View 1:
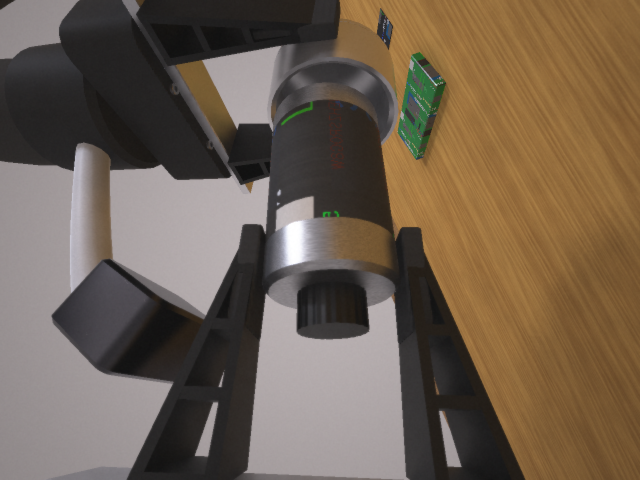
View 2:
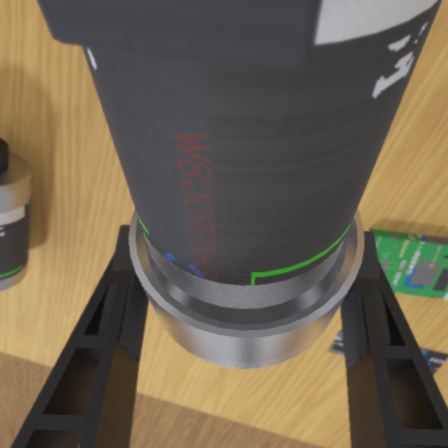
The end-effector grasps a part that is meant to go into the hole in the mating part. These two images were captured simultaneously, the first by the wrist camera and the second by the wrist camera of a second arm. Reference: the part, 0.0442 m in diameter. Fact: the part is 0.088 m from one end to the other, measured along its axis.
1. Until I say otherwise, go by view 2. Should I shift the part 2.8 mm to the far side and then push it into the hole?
Not yet. Swing the part's rear end 3 degrees to the near side, pivoting on its leading end. Then make that move, and guide it straight in.
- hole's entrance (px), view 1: (332, 119)
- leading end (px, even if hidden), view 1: (325, 125)
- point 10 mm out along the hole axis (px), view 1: (331, 136)
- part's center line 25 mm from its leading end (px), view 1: (327, 170)
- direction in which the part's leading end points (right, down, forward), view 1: [-0.02, -0.88, 0.48]
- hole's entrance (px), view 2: (246, 224)
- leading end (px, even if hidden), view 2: (243, 224)
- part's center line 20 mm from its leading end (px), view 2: (246, 159)
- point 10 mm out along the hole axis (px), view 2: (246, 198)
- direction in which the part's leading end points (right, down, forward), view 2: [0.00, 0.56, 0.83]
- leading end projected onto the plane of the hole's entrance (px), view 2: (243, 233)
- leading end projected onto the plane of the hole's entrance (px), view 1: (325, 119)
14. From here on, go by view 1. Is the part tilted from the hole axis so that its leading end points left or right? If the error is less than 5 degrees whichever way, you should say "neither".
neither
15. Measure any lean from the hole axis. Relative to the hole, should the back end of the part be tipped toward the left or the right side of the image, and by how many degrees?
Toward the left side, 3 degrees
